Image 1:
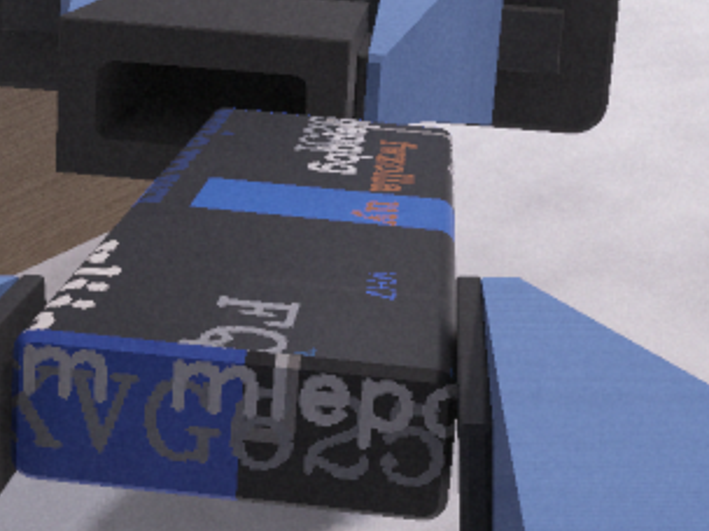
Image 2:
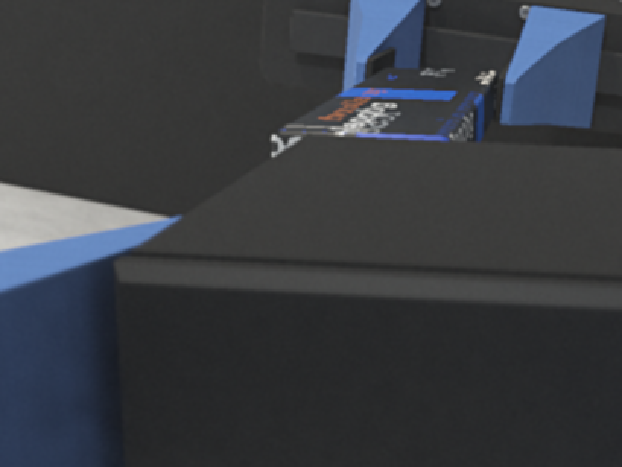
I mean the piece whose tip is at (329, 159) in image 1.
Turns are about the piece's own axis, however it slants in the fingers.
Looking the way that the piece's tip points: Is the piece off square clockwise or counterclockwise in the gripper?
clockwise
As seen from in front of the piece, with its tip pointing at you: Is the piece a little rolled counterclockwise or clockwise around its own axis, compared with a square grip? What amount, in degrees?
6° counterclockwise
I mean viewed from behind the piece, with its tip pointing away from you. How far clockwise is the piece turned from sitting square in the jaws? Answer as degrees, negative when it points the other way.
6
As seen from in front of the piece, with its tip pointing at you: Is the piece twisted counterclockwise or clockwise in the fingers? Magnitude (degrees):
6° counterclockwise
